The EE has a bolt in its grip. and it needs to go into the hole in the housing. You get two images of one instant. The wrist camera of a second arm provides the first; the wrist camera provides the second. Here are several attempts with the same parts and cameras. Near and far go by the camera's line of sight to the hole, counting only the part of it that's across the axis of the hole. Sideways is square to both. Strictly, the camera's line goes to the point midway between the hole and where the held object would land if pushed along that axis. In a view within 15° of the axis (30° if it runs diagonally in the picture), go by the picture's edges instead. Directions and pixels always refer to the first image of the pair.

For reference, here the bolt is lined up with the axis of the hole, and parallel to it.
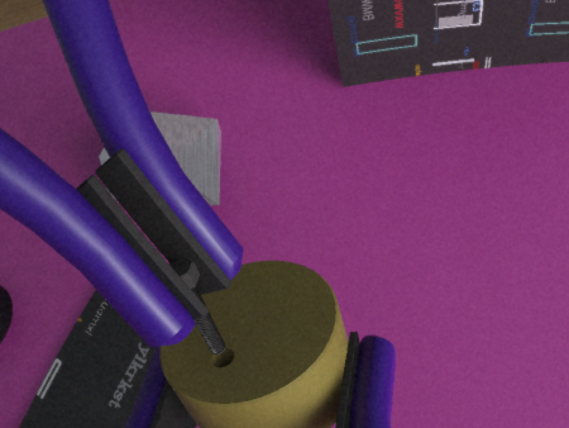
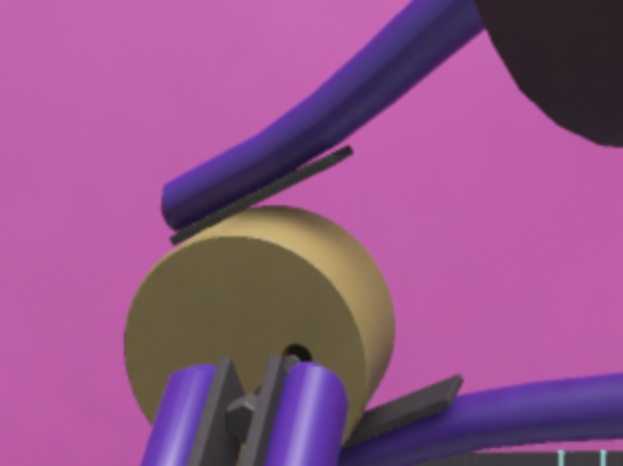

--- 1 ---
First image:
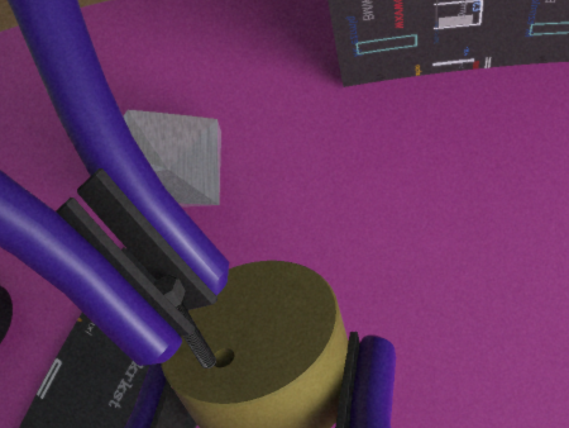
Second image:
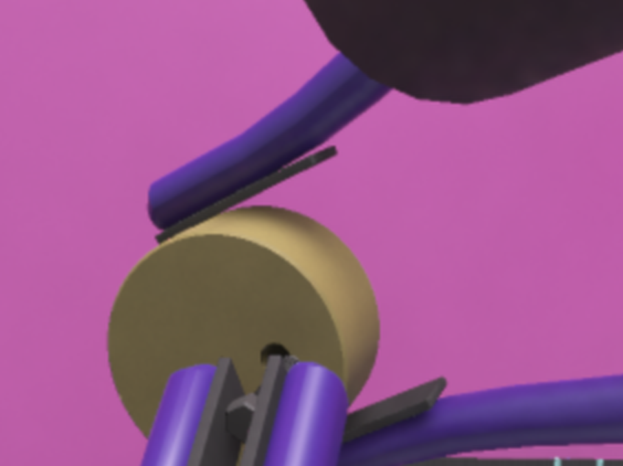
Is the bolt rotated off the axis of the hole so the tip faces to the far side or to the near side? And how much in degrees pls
0°

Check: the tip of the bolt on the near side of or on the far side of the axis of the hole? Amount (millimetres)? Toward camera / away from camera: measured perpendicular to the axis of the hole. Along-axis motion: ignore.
1 mm to the near side
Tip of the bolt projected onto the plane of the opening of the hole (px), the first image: (212, 369)

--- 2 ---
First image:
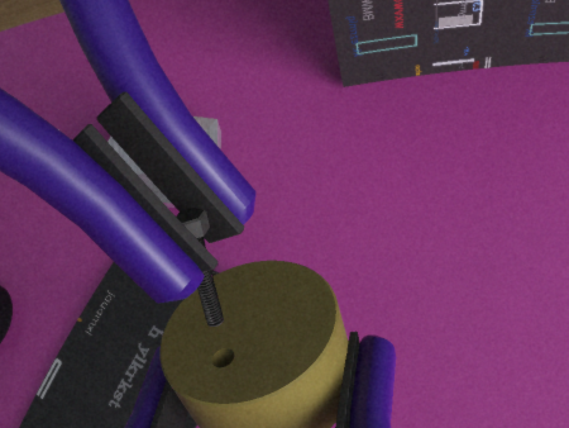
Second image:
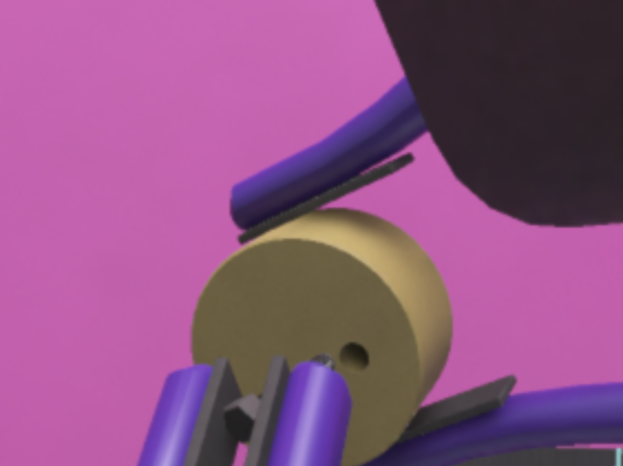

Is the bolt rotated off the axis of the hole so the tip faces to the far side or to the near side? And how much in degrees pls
8° to the near side

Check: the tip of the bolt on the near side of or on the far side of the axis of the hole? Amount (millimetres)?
3 mm to the near side
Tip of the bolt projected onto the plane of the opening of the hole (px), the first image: (236, 362)

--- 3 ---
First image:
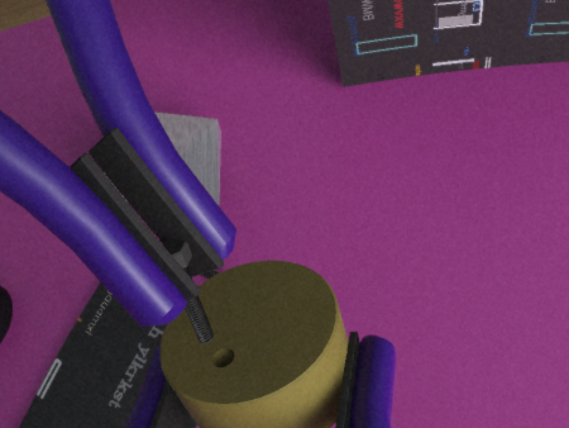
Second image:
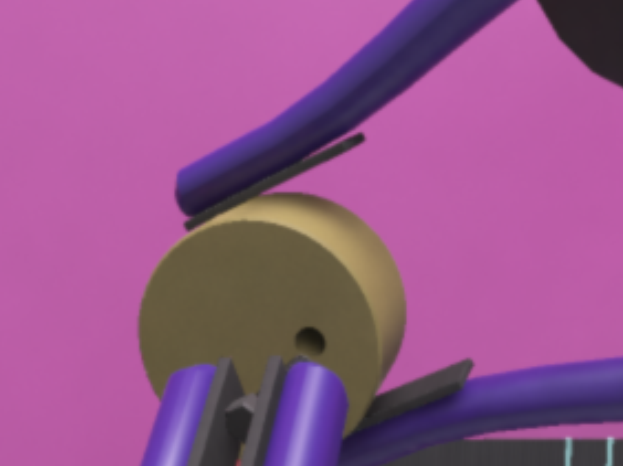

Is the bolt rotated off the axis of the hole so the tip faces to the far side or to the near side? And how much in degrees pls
3° to the near side

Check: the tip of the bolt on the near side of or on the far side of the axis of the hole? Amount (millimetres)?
1 mm to the far side
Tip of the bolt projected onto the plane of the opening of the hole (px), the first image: (216, 357)

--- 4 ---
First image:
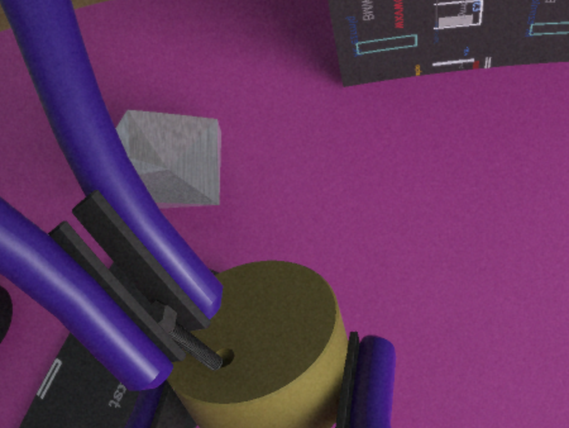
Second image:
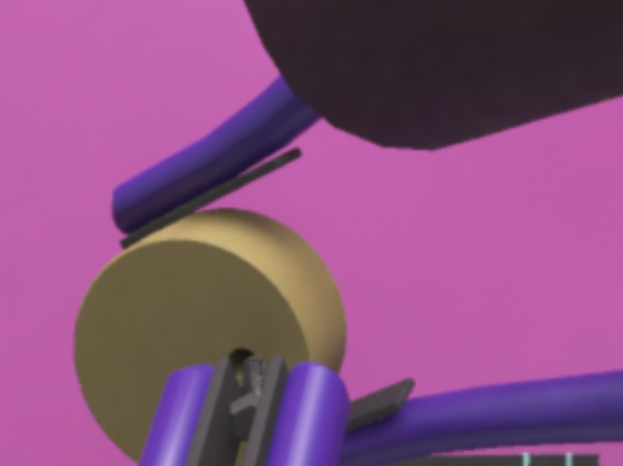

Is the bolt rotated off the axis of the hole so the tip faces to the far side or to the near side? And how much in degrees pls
8° to the far side

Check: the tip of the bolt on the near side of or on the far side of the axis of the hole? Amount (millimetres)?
1 mm to the near side
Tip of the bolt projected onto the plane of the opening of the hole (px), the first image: (216, 365)

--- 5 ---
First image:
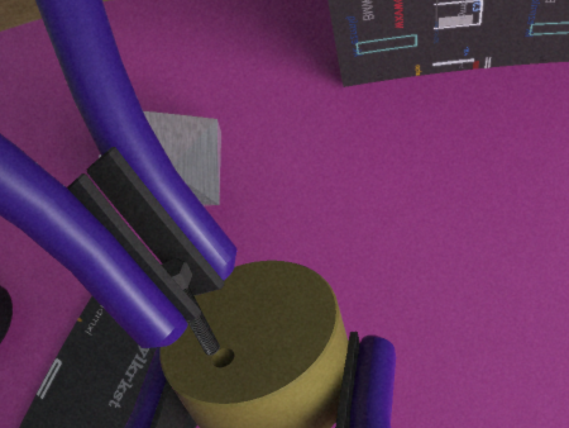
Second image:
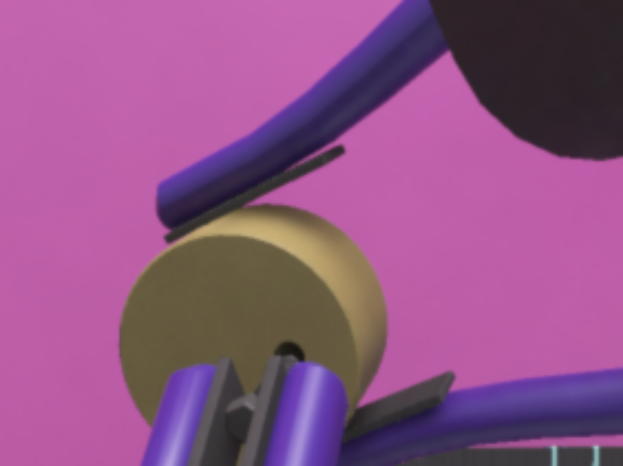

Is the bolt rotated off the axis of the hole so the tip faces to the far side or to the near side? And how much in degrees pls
1° to the far side

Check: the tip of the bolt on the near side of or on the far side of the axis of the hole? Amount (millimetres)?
1 mm to the near side
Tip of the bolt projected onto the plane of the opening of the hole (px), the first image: (219, 362)
